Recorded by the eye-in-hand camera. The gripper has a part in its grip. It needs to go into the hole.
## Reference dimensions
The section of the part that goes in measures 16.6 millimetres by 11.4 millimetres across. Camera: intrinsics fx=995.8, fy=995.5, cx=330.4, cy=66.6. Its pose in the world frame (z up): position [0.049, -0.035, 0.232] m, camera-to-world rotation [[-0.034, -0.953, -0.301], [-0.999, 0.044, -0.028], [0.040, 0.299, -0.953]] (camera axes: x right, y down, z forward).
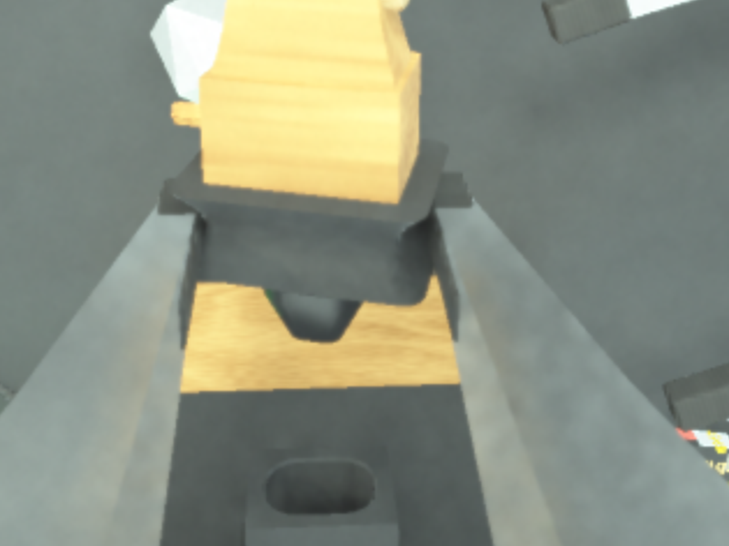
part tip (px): [316, 331]
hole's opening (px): [320, 484]
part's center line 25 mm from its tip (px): [314, 187]
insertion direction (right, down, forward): [0.01, 0.95, 0.30]
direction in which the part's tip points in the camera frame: [0.01, 0.94, 0.34]
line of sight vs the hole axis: 50 degrees
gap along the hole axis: 23.8 mm
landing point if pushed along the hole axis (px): [318, 458]
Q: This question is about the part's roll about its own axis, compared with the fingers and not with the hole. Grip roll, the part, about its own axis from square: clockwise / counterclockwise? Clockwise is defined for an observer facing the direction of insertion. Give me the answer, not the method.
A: clockwise
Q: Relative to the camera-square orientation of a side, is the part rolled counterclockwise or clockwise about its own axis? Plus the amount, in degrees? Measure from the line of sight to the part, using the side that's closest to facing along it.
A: 15 degrees clockwise
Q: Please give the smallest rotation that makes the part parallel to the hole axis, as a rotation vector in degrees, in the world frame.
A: [0, 2, 0]
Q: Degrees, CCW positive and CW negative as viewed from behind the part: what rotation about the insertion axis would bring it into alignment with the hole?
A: 16°
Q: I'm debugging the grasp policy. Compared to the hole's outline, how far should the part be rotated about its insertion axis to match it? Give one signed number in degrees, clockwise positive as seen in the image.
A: -16°
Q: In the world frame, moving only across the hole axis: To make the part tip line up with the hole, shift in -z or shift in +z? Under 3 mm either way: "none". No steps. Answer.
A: +z
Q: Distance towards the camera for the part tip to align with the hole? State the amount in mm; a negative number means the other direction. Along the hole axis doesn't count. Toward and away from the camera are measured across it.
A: 6.2
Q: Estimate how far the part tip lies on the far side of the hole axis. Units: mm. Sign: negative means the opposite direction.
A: 6.2
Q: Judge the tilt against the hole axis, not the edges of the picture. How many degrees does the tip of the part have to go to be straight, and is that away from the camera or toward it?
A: 2°, toward the camera
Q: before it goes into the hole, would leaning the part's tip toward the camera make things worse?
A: no
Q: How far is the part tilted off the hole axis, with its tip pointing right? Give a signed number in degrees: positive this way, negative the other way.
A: 0
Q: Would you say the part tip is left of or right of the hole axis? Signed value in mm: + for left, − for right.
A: 0.2
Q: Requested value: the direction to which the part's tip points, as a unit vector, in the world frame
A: [-1.00, 0.02, -0.04]
